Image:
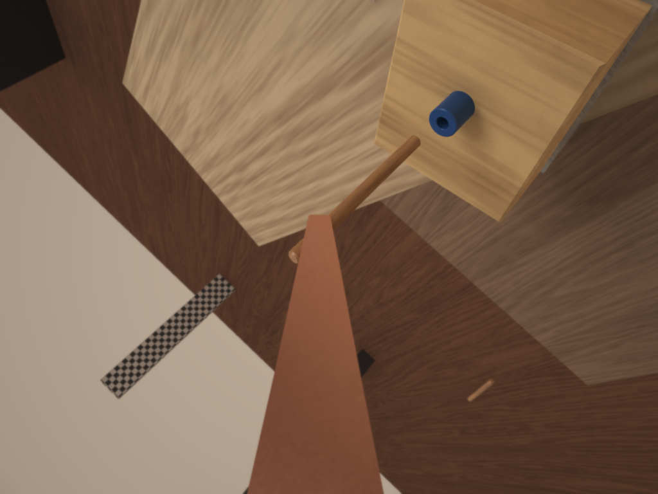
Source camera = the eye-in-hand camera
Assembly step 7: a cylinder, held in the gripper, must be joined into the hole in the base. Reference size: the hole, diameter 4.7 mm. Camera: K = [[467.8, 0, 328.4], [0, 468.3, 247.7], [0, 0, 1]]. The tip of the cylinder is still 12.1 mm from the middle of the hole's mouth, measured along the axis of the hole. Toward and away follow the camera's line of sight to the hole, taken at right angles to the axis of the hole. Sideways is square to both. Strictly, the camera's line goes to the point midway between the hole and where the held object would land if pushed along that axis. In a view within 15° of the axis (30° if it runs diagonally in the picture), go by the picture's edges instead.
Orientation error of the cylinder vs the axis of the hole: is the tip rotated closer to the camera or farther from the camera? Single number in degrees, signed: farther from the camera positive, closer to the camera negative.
0
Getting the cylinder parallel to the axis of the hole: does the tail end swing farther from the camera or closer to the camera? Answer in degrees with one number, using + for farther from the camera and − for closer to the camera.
0
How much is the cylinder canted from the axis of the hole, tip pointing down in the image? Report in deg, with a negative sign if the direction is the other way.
0
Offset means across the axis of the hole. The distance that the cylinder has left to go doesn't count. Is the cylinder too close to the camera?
No.
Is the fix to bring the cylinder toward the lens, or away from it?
Toward the lens, 2 mm.
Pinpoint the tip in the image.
(416, 140)
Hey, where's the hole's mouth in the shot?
(442, 123)
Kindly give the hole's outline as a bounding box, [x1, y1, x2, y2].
[436, 117, 448, 129]
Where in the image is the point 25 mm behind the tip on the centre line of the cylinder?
(372, 182)
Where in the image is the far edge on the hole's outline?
(438, 127)
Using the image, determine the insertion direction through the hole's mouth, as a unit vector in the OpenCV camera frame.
[0.63, -0.63, 0.45]
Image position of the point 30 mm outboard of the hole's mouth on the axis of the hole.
(392, 172)
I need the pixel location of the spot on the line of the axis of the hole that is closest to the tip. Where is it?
(423, 142)
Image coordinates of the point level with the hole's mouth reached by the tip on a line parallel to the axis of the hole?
(435, 121)
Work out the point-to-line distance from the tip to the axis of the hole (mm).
3
